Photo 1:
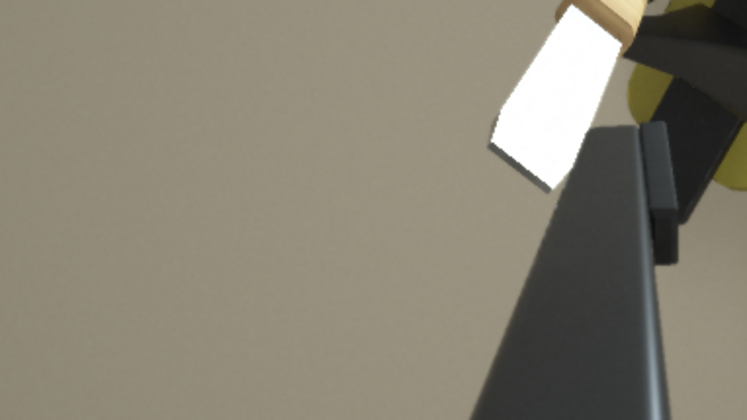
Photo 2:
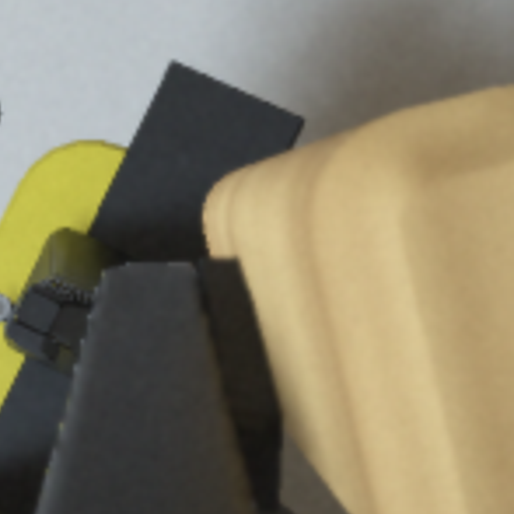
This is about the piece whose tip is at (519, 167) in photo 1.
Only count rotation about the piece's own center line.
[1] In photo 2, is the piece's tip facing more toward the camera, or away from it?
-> Away
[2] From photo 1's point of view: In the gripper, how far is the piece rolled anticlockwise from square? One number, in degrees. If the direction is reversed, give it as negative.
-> -12
